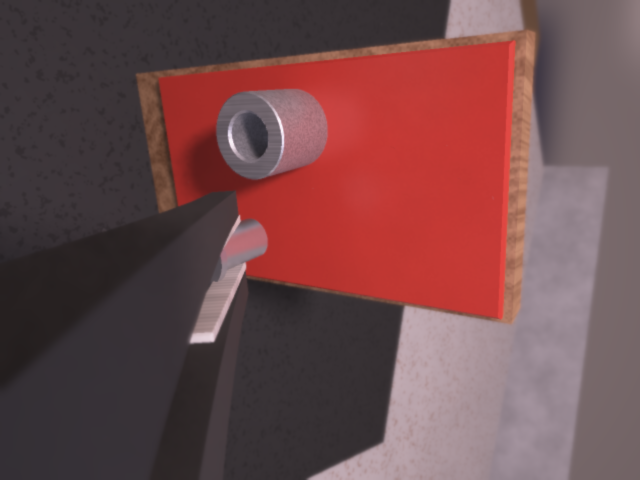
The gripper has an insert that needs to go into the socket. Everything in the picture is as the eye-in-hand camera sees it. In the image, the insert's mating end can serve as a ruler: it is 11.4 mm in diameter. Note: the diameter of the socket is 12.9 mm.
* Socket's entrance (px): [247, 136]
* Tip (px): [252, 237]
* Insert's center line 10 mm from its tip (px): [227, 247]
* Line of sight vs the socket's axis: 40 deg
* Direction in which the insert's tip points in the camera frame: [0.56, -0.27, 0.78]
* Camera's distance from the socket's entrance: 14.1 cm
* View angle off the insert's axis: 46 deg
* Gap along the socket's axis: 3 mm
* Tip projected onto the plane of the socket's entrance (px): [258, 235]
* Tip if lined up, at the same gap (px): [241, 137]
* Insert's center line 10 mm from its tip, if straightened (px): [229, 247]

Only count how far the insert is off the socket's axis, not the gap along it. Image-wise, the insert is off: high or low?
Low

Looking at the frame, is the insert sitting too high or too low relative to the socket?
Too low

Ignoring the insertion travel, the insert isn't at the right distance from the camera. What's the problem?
It's too far from the camera.

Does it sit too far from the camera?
Yes.

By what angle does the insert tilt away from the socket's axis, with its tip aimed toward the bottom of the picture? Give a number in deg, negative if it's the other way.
1

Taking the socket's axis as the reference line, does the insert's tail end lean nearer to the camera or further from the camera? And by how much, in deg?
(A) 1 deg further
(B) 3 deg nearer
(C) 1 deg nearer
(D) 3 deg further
D

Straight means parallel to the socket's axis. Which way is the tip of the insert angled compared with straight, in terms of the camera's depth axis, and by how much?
Toward the camera, 3°
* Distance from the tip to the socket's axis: 28 mm
